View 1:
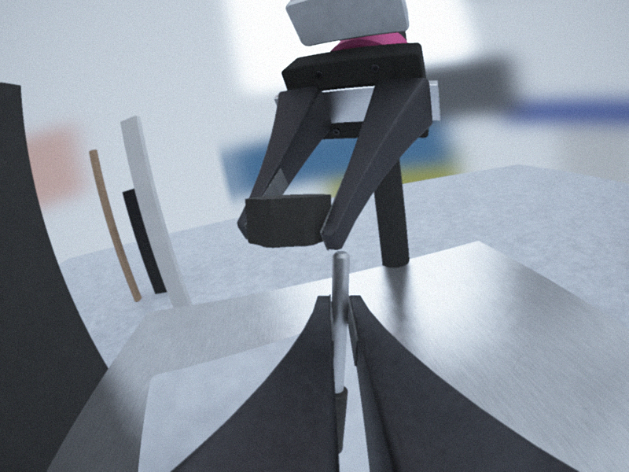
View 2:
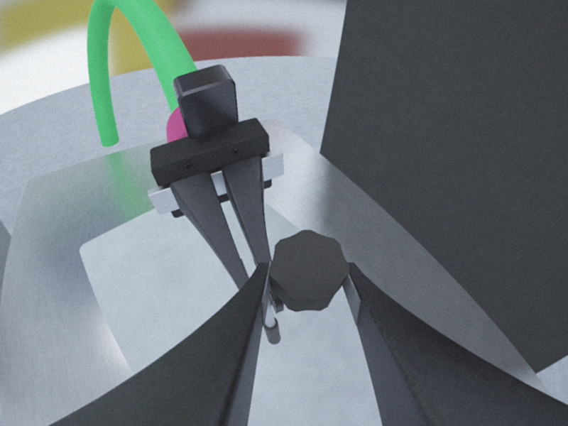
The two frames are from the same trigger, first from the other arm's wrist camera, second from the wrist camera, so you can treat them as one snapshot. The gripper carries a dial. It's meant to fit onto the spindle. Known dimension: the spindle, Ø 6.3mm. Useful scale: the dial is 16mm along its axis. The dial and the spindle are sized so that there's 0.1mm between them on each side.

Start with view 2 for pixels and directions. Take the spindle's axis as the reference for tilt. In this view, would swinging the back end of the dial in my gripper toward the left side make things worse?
No
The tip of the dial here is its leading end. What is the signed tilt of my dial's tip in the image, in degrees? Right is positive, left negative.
-3°
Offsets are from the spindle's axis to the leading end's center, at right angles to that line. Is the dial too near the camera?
Yes
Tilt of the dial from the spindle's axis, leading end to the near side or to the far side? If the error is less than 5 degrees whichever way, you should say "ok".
ok
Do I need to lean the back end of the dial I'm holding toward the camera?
No.
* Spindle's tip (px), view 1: [341, 252]
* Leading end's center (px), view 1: [290, 239]
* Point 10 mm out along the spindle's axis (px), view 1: [341, 224]
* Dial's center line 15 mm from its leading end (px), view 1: [288, 198]
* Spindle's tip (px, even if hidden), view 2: [260, 283]
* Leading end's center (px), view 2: [305, 279]
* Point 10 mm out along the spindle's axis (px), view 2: [258, 273]
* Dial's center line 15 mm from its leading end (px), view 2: [309, 264]
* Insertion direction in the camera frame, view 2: [0.05, 0.65, 0.76]
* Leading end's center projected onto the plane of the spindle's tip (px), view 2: [305, 282]
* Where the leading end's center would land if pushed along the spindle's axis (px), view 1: [290, 246]
